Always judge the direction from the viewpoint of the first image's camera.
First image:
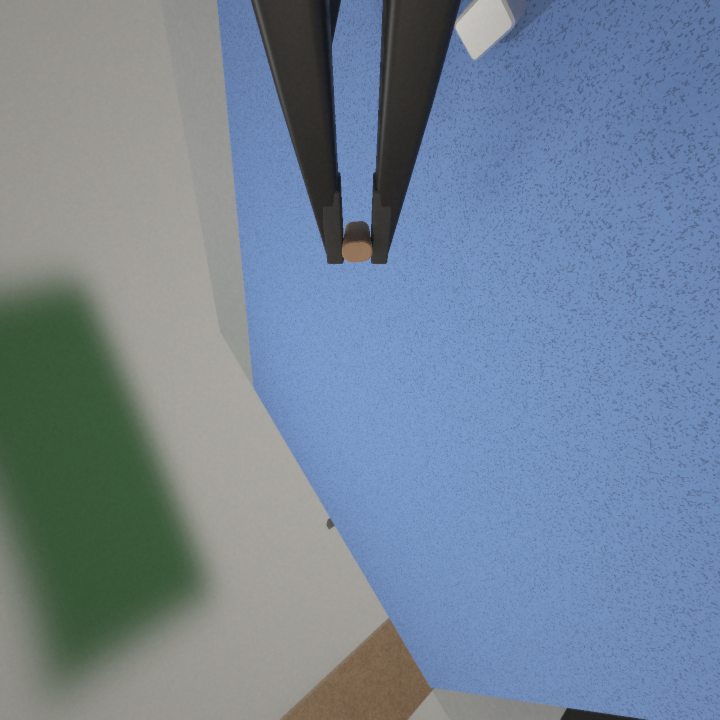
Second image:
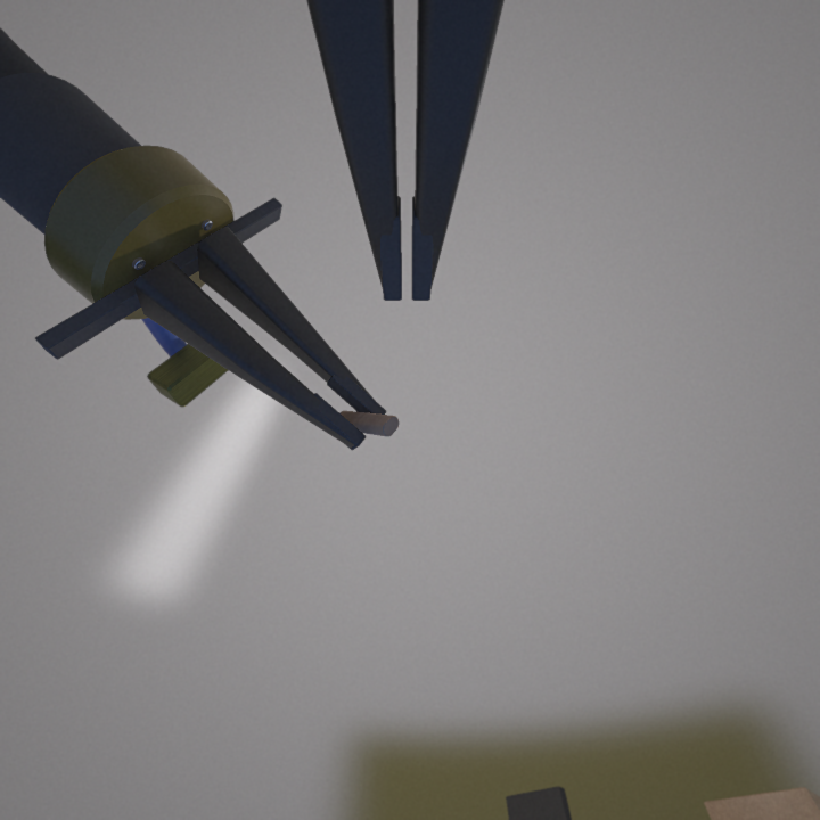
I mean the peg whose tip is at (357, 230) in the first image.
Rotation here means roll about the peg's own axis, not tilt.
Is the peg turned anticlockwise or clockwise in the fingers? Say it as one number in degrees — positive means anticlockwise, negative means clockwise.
4
